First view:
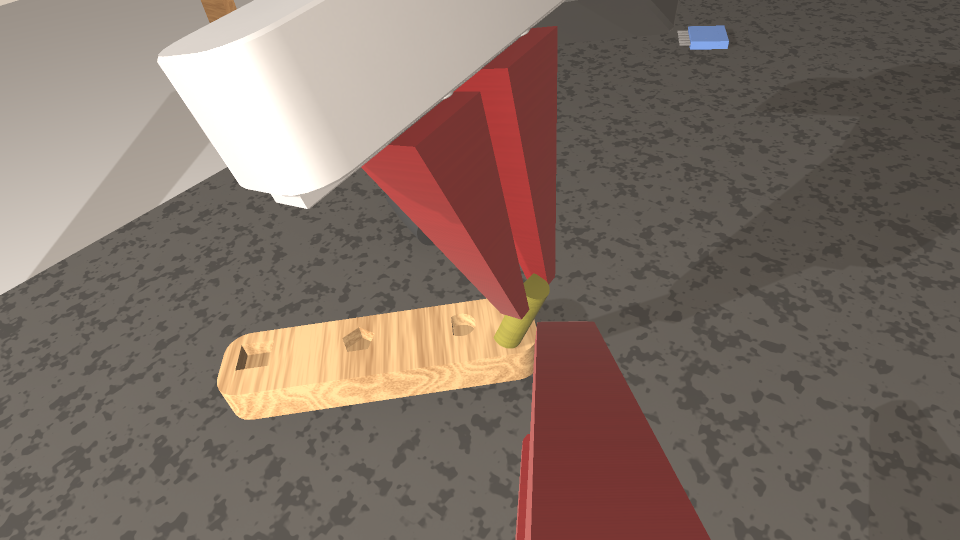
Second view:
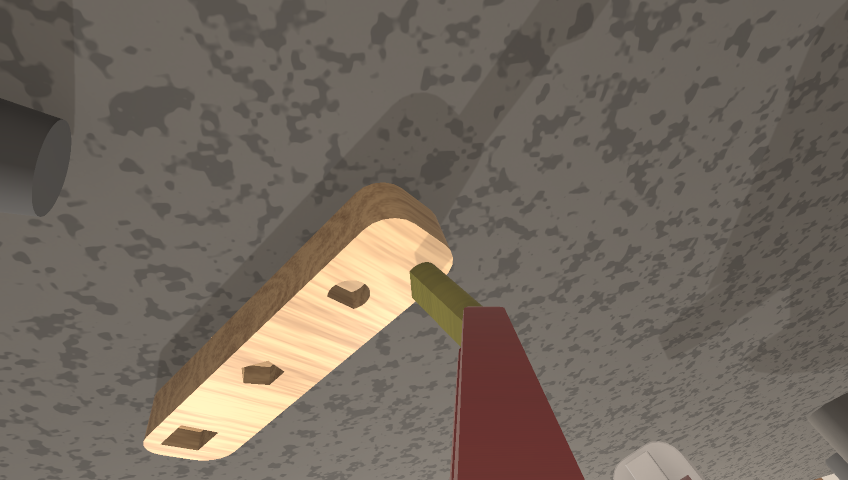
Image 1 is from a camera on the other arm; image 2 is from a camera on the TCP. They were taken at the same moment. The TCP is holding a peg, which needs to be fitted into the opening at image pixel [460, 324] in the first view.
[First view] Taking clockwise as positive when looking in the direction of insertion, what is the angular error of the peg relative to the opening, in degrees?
43°
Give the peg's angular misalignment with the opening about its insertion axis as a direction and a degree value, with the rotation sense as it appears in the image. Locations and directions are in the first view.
clockwise 43 deg
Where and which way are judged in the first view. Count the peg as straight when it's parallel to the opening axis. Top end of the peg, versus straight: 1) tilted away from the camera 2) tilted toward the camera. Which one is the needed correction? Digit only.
1
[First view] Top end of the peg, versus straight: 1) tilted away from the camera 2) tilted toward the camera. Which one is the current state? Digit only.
2
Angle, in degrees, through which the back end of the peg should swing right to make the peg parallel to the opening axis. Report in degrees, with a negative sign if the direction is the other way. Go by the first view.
-20
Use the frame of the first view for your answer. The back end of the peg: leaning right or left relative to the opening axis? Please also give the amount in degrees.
20° right
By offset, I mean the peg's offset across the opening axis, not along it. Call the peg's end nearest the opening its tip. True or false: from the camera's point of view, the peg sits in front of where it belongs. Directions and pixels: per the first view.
True
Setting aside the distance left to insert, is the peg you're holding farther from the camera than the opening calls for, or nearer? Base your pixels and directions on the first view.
Nearer
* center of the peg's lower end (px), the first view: (507, 335)
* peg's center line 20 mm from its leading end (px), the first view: (523, 305)
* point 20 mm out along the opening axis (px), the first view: (454, 289)
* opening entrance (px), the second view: (348, 295)
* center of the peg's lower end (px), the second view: (420, 280)
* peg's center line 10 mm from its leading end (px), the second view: (441, 299)
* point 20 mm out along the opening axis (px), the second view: (357, 353)
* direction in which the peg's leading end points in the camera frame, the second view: [-0.55, -0.45, 0.70]
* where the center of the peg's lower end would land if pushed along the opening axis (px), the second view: (418, 274)
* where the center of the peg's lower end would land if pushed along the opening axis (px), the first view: (507, 339)
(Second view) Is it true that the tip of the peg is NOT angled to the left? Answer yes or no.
no
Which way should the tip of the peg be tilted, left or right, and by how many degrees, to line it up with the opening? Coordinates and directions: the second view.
Right, 21 degrees
